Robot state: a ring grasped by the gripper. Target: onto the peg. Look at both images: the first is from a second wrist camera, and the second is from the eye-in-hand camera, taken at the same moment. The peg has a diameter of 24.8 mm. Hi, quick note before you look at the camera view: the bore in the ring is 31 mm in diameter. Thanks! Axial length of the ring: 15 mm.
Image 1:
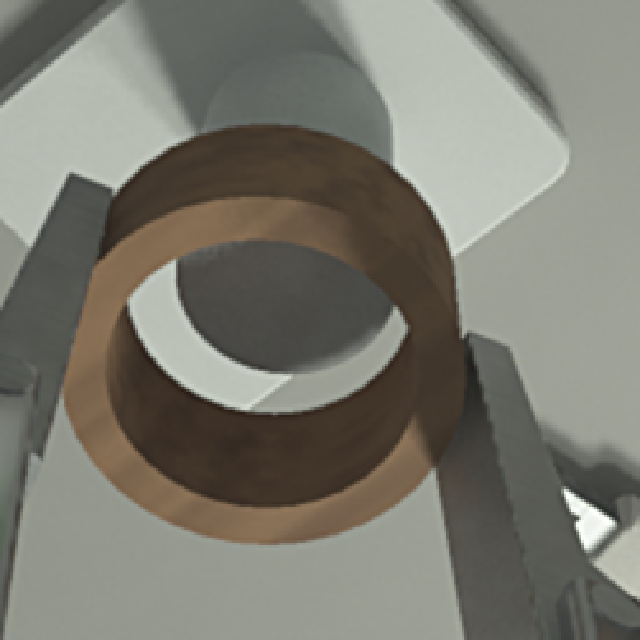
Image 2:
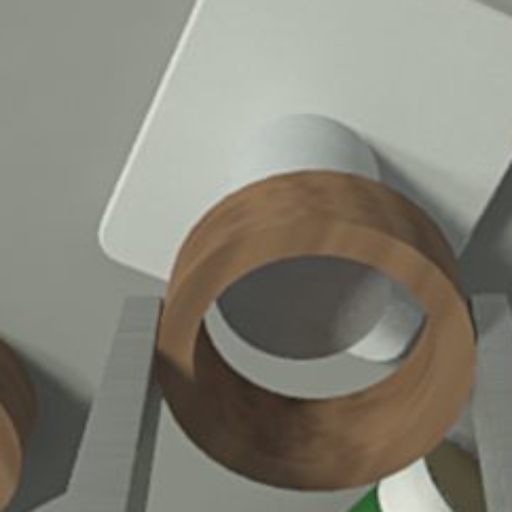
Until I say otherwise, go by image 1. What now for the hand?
It's lined up and straight, so push it straight on.
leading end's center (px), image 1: [270, 290]
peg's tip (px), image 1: [287, 278]
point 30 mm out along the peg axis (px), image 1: [272, 458]
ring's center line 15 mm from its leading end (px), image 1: [261, 376]
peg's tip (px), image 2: [301, 284]
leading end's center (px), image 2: [316, 303]
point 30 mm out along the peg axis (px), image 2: [299, 407]
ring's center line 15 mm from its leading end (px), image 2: [316, 362]
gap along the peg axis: 4 mm
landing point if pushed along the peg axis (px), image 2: [316, 287]
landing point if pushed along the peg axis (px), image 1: [272, 268]
